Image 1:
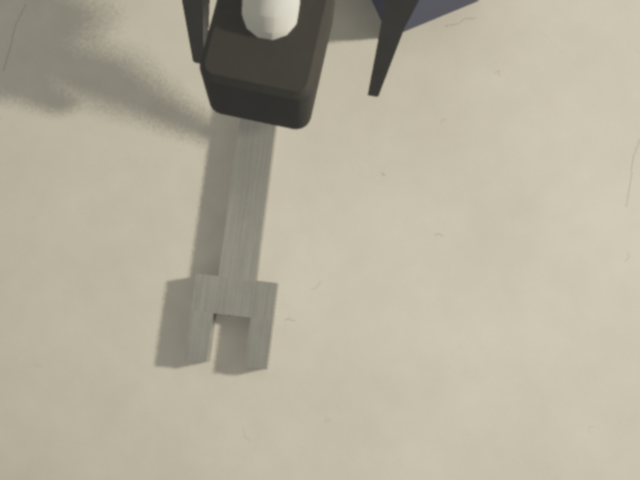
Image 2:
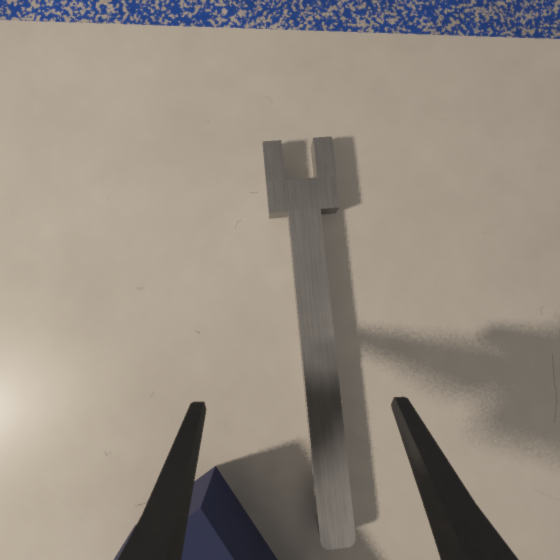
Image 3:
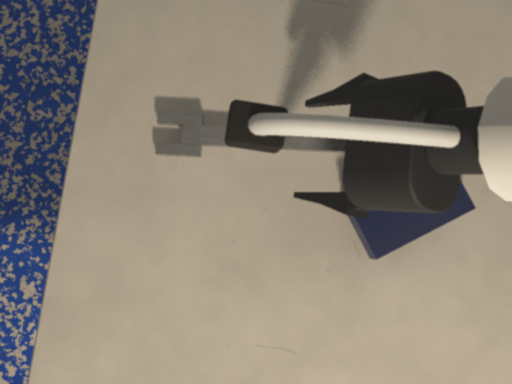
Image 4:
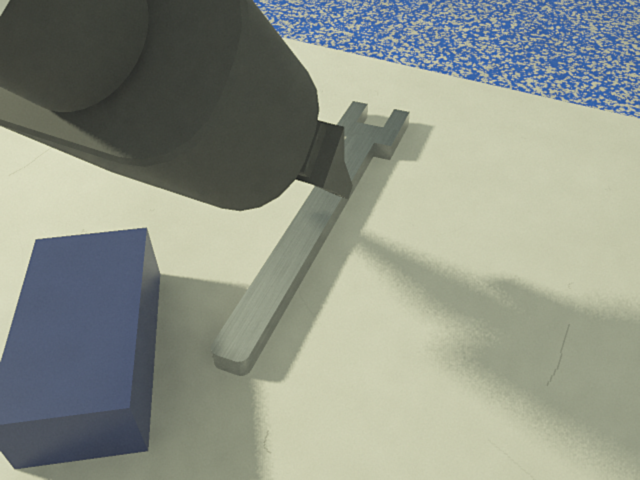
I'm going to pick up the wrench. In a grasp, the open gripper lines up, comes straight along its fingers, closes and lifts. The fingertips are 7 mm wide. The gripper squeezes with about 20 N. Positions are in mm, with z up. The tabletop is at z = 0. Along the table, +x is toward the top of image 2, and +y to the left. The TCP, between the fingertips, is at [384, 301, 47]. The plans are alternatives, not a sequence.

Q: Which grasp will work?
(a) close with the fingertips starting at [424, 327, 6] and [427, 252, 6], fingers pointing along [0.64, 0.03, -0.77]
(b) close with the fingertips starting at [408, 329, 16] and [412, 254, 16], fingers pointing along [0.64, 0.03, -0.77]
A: (a)

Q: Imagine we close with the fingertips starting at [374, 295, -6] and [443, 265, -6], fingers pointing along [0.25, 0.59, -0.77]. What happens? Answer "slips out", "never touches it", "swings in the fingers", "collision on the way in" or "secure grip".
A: collision on the way in

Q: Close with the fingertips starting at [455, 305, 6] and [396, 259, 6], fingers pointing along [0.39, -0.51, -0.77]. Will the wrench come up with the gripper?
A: No.

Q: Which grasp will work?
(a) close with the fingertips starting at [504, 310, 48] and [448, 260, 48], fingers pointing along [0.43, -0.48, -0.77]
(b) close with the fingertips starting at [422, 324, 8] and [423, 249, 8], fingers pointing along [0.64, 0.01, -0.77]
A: (b)

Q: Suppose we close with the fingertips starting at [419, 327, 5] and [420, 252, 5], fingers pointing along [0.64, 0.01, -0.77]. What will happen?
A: It's held firmly, and lifts cleanly.

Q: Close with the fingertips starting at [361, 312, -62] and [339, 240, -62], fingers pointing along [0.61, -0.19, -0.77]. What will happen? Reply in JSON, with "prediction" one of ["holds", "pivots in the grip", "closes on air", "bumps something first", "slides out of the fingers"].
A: {"prediction": "bumps something first"}

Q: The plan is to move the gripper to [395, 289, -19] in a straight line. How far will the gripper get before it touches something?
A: About 47 mm

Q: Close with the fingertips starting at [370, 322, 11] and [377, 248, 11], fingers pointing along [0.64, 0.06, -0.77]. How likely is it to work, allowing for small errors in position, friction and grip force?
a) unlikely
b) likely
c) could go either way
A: c
